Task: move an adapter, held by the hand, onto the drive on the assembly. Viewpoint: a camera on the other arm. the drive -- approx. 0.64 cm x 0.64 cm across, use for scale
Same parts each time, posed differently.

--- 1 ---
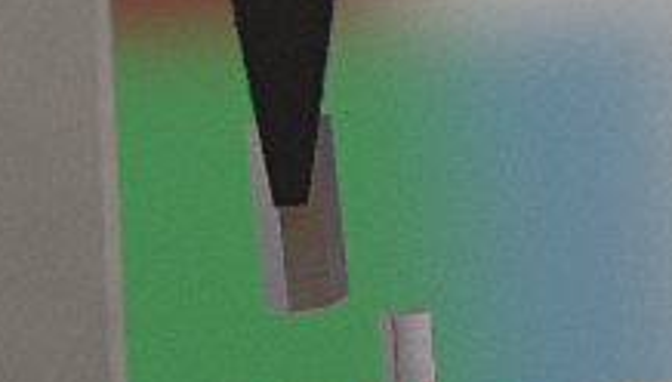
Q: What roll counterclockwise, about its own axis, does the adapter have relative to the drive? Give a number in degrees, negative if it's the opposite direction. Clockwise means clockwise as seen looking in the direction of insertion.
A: -11
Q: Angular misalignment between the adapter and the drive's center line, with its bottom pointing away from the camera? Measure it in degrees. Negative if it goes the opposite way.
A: +3
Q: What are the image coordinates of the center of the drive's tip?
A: [404, 311]
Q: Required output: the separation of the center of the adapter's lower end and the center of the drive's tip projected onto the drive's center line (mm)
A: 1 mm

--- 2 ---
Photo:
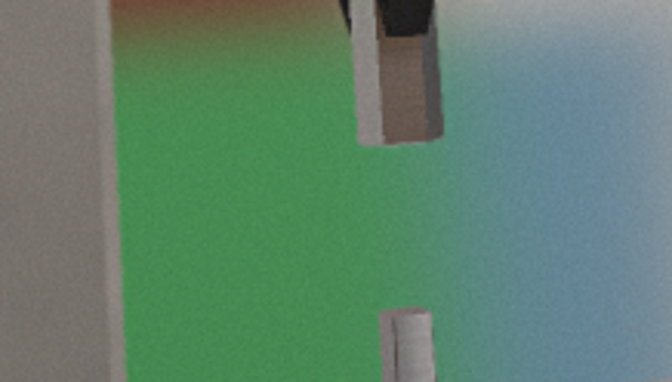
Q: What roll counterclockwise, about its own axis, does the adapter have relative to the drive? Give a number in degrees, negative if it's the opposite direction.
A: -14
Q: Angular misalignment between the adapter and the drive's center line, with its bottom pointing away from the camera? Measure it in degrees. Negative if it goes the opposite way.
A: 0
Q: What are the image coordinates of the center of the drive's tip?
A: [404, 311]
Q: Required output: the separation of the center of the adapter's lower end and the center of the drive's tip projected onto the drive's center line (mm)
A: 25 mm

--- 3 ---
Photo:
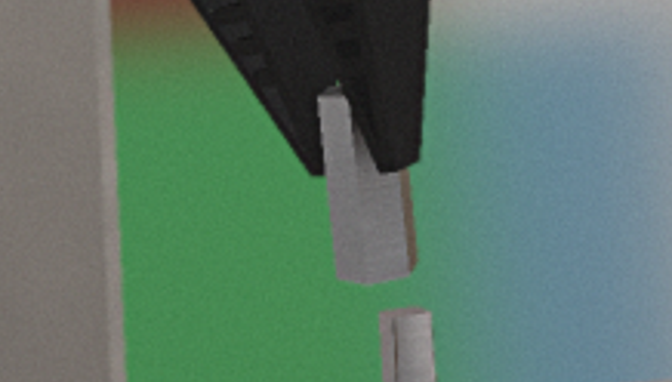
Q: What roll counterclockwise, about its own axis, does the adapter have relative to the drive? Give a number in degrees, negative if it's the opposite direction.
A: -4
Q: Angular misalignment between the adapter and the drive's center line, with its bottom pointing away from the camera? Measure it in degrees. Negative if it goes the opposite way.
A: +8
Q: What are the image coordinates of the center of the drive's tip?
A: [404, 311]
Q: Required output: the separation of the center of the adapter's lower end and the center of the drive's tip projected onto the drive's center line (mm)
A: 5 mm

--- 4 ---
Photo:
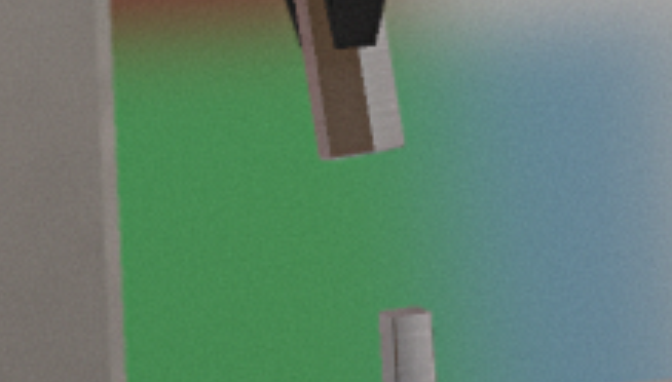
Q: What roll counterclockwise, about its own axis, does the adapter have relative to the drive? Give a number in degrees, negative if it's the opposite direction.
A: +28
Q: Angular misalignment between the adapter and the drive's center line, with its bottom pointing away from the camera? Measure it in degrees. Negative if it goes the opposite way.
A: -3
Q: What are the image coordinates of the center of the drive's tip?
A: [404, 311]
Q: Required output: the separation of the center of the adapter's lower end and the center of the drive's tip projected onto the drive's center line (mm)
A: 24 mm

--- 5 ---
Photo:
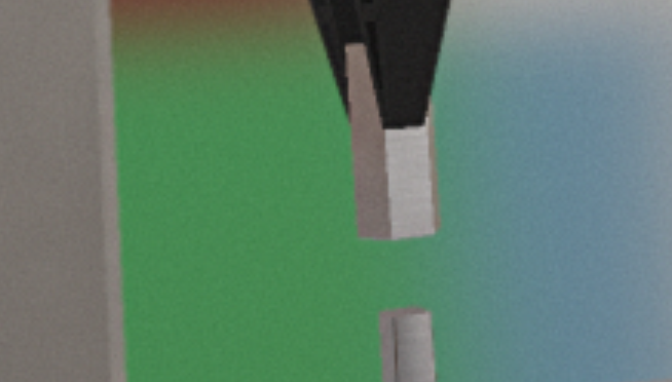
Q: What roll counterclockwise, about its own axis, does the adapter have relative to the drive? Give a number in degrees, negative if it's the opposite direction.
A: 0
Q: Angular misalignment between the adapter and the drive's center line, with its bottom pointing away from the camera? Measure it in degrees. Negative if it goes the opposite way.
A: 0
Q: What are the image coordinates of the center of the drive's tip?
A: [404, 311]
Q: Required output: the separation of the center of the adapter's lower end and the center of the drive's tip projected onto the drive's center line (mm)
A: 11 mm

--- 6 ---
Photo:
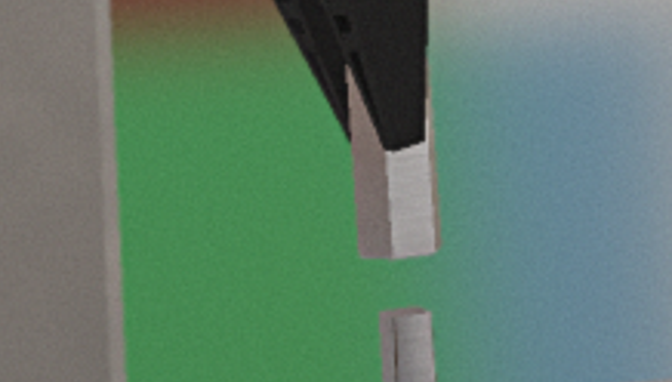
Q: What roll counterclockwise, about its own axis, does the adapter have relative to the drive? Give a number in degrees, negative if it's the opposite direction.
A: 0
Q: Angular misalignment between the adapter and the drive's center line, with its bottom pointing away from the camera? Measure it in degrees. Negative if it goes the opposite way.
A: 0
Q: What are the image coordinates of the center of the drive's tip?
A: [404, 311]
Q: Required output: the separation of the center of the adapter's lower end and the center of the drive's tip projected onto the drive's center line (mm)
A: 9 mm

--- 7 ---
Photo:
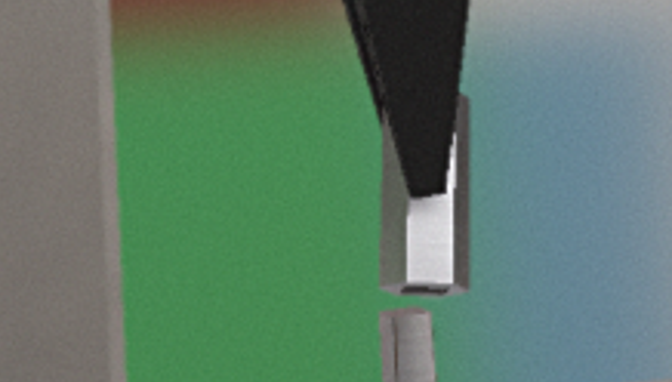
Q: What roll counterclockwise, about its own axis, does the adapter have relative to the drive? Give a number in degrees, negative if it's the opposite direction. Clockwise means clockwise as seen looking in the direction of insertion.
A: -13
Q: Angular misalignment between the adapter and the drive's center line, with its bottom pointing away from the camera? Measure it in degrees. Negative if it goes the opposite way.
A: -19
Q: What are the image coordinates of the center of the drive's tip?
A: [404, 311]
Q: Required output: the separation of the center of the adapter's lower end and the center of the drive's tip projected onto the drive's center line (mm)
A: 4 mm

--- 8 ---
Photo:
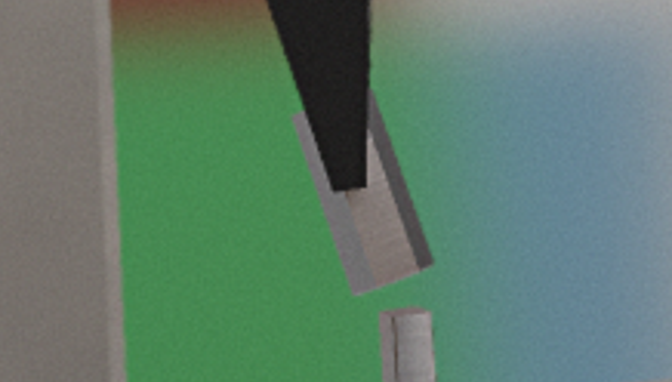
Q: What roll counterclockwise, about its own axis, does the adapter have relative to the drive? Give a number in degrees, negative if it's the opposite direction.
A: -12
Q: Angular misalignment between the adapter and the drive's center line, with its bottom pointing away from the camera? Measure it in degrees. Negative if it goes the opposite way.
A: -7
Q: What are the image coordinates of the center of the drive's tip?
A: [404, 311]
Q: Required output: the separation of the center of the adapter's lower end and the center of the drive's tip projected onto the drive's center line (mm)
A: 4 mm
